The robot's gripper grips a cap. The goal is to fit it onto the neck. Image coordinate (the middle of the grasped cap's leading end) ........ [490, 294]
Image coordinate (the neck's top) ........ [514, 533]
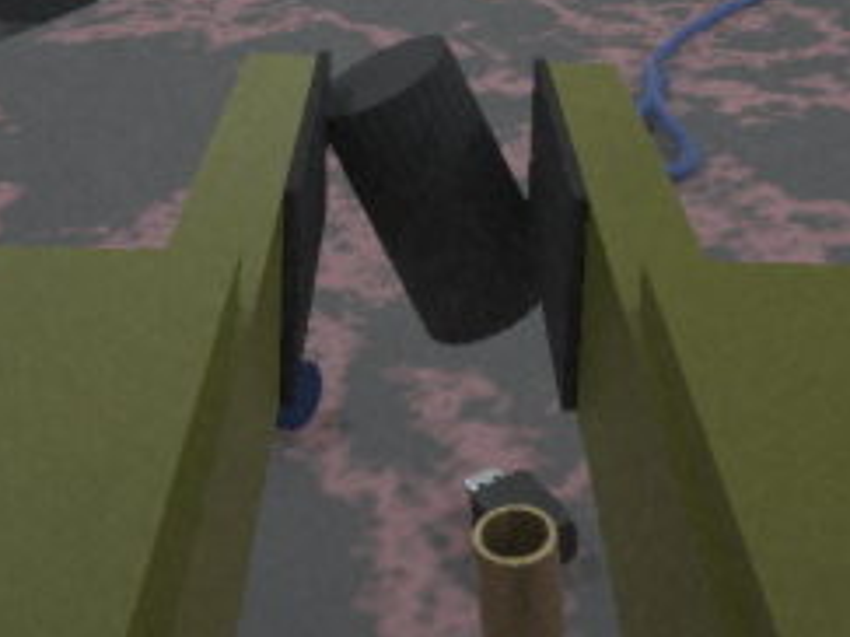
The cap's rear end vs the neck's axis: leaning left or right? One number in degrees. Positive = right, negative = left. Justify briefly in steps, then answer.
Bottom at [490, 294]
30 mm back along its center line: [382, 79]
If it were straight, that would be at [469, 53]
The difference has a component of 88.8 px left
At about 8.57 px/mm, that's 88.8 / 8.57 = 10.4 mm
Its rear end leans asin(10.4 / 30) = 20° that way, so its bottom points right
Answer: -20
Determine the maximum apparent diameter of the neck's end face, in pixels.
84 px
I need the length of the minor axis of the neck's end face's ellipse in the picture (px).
60 px
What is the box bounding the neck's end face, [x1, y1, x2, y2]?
[472, 504, 557, 564]
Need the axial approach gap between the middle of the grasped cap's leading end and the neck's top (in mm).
31.5 mm
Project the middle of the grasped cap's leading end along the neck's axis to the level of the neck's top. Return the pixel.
[511, 533]
